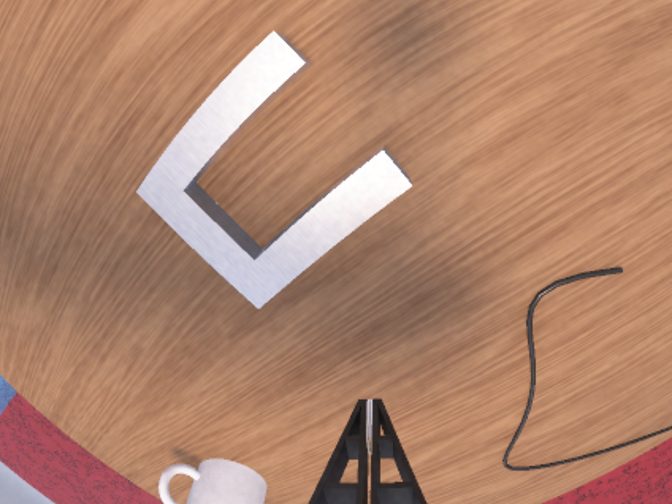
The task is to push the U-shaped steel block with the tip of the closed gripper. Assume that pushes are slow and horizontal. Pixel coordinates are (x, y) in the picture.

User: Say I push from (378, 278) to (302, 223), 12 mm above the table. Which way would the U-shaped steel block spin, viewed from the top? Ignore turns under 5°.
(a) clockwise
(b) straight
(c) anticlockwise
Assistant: b
